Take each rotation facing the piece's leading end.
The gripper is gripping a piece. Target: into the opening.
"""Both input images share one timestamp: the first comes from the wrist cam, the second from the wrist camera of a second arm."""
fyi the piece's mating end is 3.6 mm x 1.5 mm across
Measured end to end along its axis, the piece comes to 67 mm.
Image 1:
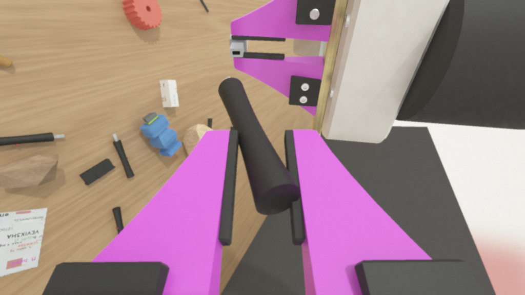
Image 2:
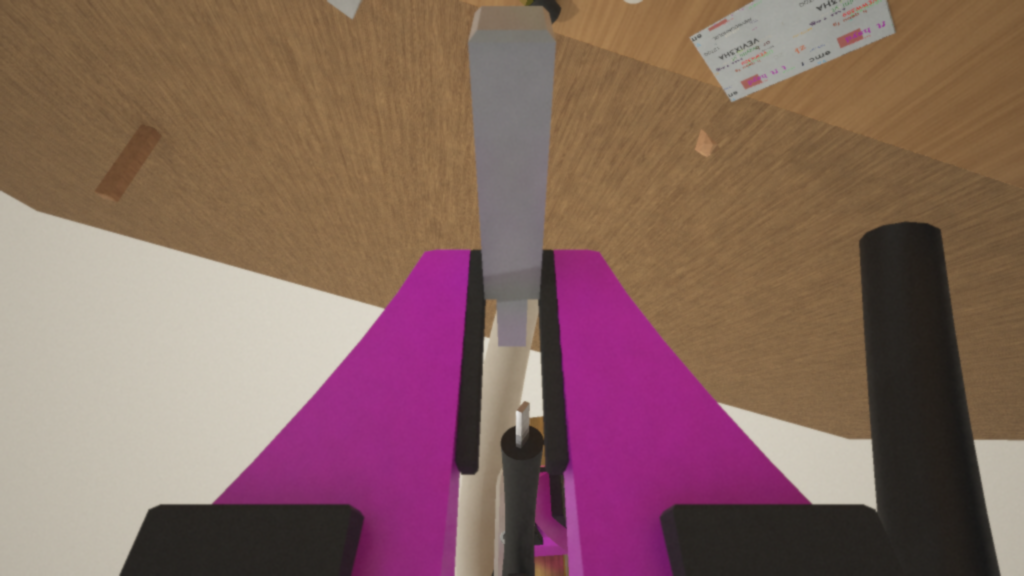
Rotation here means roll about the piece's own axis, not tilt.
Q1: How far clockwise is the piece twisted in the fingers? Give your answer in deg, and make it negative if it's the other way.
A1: 30

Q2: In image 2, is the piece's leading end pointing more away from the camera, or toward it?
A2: Toward
